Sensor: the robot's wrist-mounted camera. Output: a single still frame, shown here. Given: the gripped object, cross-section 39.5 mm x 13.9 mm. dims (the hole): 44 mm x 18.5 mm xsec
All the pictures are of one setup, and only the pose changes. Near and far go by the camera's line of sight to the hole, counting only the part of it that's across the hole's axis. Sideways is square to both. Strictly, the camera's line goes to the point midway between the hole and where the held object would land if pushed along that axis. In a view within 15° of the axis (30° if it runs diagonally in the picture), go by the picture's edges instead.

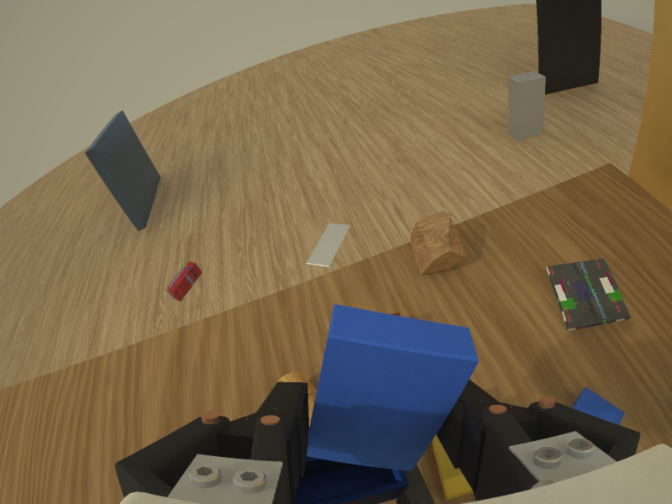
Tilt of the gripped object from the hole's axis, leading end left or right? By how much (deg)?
left, 5.0°

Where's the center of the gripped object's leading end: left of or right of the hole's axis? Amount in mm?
right, 5.1 mm

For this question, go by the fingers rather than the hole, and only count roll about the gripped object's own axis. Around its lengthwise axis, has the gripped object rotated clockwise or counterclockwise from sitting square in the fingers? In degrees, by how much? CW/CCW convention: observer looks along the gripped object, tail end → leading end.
clockwise, 6.3°

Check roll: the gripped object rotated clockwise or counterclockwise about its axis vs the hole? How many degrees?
clockwise, 21.5°

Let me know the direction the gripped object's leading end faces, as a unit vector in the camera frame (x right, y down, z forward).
[-0.16, 0.87, 0.46]

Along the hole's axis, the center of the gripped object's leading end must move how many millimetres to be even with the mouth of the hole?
26.8 mm

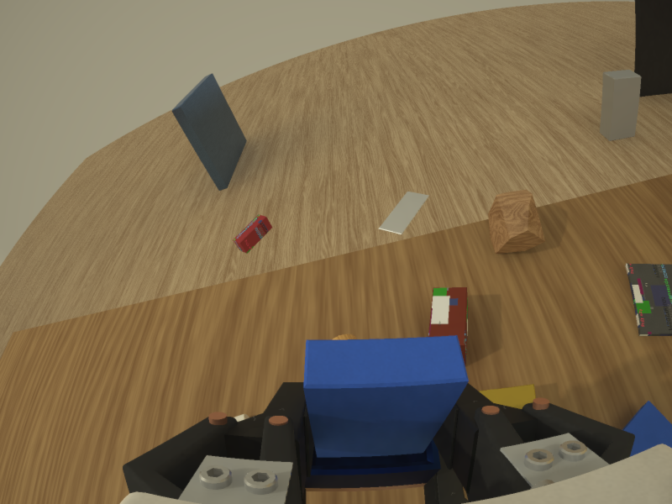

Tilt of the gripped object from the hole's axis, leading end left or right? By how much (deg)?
0.0°

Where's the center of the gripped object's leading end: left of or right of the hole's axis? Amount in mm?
0.0 mm

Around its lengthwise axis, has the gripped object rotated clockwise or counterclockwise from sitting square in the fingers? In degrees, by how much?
0.0°

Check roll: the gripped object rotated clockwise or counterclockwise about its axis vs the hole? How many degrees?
0.0°

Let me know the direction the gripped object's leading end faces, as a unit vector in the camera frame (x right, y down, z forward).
[0.01, 0.75, 0.66]

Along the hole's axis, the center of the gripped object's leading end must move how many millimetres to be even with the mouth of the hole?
1.5 mm

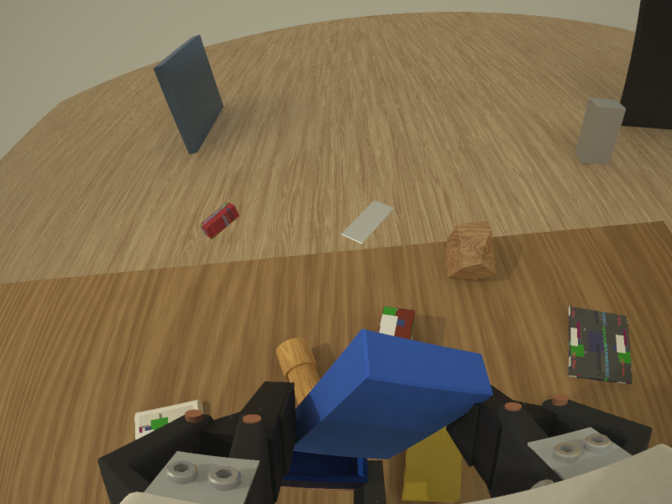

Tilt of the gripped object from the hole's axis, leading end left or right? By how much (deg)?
left, 13.9°

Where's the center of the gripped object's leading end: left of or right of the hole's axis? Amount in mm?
right, 7.2 mm

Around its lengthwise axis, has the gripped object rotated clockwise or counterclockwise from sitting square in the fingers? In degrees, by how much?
counterclockwise, 0.9°

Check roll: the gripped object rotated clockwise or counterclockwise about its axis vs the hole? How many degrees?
0.0°

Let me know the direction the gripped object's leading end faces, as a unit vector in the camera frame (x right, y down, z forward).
[-0.39, 0.70, 0.60]

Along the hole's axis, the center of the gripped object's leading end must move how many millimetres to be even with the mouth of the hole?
Unclear when looking along the axis: about 23 to 41 mm. A side view would help.

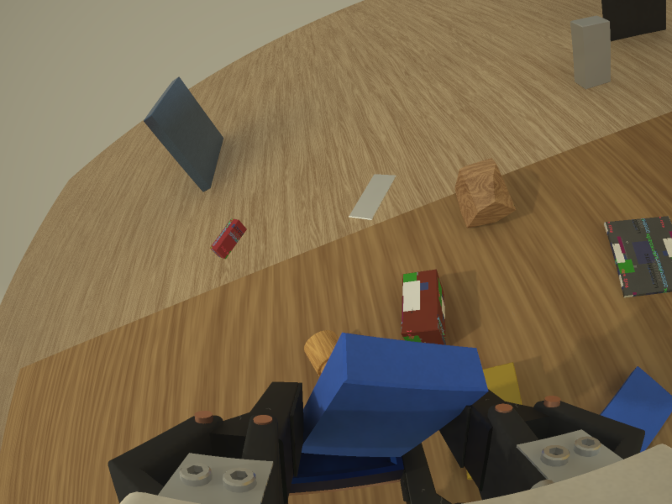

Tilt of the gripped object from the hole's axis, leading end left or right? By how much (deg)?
left, 21.1°

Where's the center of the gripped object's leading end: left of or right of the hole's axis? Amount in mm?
right, 7.6 mm

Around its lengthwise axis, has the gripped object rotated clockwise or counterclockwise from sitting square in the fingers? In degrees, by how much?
counterclockwise, 0.4°

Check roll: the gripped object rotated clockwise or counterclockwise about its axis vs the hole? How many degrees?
clockwise, 5.8°

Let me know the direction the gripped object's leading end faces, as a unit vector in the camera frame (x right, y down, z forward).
[-0.26, 0.72, 0.64]

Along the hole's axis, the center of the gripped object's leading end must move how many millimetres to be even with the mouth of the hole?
7.4 mm

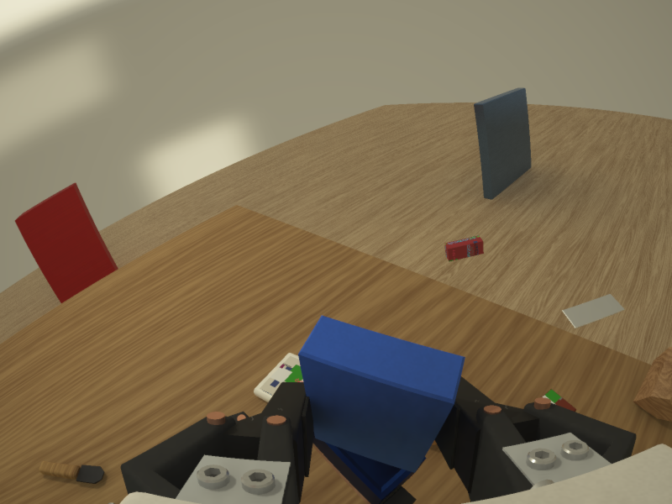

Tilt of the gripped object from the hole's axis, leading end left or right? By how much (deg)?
right, 1.4°

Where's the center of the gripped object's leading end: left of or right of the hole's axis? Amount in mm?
right, 3.6 mm

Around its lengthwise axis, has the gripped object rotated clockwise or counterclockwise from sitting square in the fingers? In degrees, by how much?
clockwise, 23.6°

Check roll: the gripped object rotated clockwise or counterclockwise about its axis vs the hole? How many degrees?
counterclockwise, 26.2°

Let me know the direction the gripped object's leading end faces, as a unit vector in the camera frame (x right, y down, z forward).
[0.03, 0.77, 0.63]

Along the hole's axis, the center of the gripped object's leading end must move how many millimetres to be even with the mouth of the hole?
21.1 mm

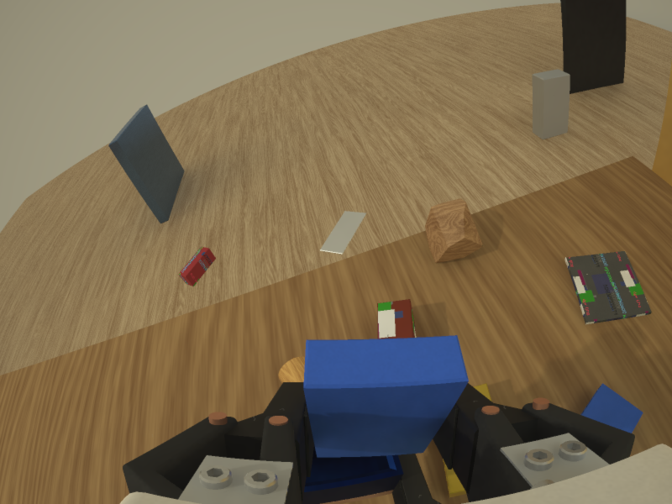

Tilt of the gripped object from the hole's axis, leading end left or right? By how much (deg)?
right, 0.8°

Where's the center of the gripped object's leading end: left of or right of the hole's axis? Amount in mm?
right, 13.9 mm

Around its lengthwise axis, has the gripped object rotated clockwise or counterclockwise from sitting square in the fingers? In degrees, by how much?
0.0°

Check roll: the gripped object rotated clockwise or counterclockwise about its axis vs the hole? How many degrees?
clockwise, 10.3°

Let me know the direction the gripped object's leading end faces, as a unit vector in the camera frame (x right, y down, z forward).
[0.01, 0.75, 0.66]

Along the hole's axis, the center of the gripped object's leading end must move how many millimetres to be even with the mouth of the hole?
11.4 mm
